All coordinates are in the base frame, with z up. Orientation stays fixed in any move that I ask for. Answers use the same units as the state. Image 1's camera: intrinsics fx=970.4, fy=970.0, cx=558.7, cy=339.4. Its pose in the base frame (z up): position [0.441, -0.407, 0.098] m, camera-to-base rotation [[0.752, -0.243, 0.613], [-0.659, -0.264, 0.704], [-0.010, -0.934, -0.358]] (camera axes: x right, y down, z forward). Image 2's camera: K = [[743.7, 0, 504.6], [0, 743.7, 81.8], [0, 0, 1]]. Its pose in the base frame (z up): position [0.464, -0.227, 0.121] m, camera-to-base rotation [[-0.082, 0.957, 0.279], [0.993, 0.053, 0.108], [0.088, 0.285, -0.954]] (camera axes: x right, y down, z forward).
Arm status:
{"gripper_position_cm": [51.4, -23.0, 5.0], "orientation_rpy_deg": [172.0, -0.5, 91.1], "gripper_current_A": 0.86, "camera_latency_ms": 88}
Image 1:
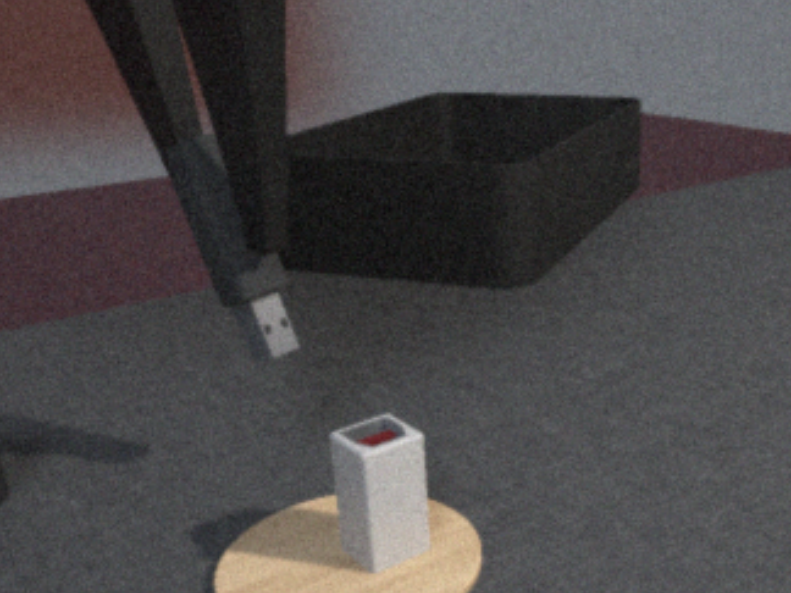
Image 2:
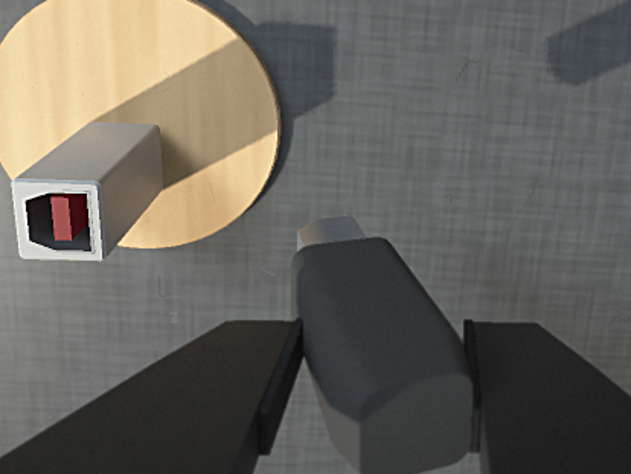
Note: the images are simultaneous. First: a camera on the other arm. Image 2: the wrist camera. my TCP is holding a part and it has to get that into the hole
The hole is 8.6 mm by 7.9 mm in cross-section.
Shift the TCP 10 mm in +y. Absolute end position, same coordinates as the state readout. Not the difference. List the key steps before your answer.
Now at [51.4, -23.0, 5.0]
Move by [0.0, 1.0, 0.0]
x: 51.4 + 0.0 = 51.4
y: -23.0 + 1.0 = -22.0
z: 5.0 + 0.0 = 5.0
Answer: [51.4, -22.0, 5.0]
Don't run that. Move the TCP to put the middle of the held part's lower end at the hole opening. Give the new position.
[51.4, -26.6, 4.6]
